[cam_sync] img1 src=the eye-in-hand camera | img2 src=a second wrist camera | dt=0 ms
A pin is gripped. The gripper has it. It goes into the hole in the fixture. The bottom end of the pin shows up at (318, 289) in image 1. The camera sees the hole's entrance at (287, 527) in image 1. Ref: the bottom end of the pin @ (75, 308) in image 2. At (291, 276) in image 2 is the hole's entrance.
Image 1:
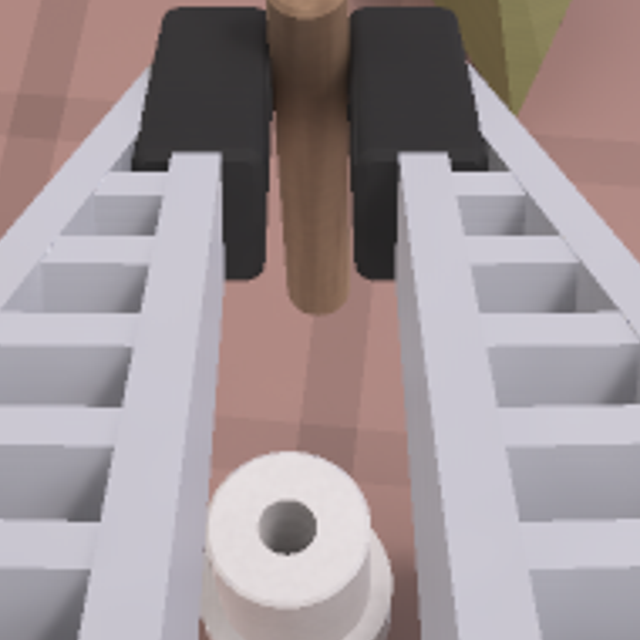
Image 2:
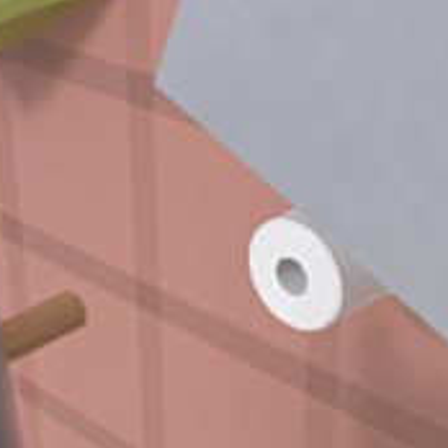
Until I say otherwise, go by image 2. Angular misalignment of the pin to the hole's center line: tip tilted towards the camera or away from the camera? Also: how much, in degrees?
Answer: 0°

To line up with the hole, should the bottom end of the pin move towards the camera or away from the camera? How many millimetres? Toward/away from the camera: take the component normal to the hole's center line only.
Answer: towards, 6.7 mm

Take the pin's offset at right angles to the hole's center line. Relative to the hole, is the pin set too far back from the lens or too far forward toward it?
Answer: Too far back from the lens, 6.7 mm.

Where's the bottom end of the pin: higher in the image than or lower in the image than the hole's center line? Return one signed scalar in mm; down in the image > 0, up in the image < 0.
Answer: -8.0

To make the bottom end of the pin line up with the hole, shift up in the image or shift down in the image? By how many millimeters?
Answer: down, 8.0 mm

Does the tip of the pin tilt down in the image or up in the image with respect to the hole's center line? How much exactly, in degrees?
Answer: 0°
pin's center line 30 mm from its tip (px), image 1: (308, 49)
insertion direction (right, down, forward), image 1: [0.03, 0.54, 0.84]
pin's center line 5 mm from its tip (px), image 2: (41, 325)
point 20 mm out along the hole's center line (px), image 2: (162, 344)
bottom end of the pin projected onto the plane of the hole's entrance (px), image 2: (226, 233)
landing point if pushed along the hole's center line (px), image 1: (324, 416)

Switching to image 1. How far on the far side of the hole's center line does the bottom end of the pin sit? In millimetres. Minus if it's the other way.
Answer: 9.7

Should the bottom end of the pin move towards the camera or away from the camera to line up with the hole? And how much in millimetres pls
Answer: towards, 9.7 mm
